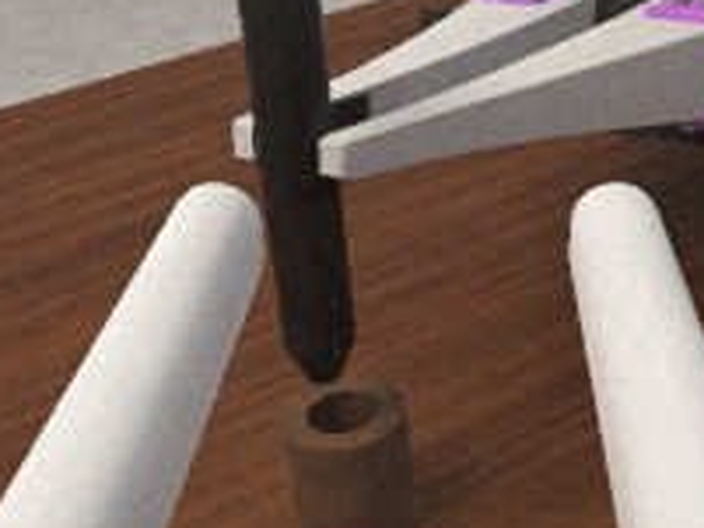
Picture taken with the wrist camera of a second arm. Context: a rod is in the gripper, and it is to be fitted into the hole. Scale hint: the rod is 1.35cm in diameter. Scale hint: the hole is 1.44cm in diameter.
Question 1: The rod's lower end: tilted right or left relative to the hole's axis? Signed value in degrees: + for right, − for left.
-2
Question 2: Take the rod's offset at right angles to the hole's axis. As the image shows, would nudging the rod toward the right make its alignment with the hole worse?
No
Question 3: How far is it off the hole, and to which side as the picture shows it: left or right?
2 mm to the left
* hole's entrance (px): [342, 412]
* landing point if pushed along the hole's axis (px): [332, 429]
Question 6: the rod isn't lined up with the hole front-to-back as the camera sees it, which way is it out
forward, toward the camera
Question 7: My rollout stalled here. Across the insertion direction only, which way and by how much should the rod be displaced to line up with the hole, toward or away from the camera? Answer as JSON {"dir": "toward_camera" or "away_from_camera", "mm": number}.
{"dir": "away_from_camera", "mm": 5}
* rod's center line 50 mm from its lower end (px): [294, 124]
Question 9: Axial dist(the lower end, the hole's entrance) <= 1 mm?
no
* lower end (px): [324, 375]
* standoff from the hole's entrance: 12 mm
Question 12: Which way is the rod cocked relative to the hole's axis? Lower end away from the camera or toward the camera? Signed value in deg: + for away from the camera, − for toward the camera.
-1
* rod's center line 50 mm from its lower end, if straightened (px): [284, 127]
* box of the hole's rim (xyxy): [306, 391, 379, 433]
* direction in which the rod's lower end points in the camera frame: [0.05, 0.90, 0.44]
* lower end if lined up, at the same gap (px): [334, 359]
